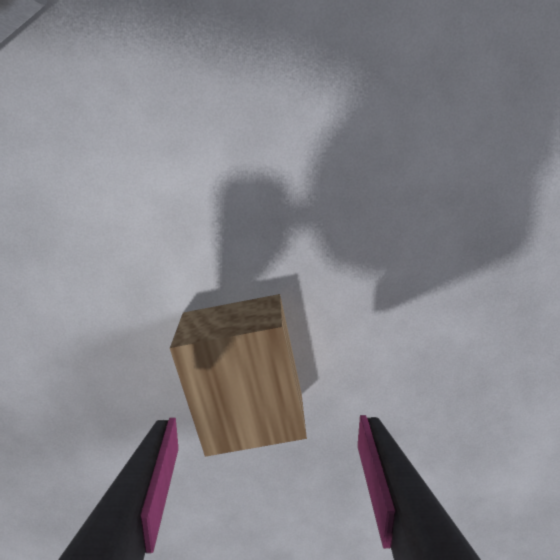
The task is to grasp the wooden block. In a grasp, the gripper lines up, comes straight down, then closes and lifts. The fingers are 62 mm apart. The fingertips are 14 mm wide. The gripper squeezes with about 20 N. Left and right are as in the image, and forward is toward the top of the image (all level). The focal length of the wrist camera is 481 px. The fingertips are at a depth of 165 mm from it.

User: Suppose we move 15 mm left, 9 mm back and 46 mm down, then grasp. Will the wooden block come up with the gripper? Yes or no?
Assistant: Yes

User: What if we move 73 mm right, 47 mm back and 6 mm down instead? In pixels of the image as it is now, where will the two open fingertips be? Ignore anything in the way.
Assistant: (377, 516) and (533, 513)

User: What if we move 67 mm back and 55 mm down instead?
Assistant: (207, 467) and (330, 465)
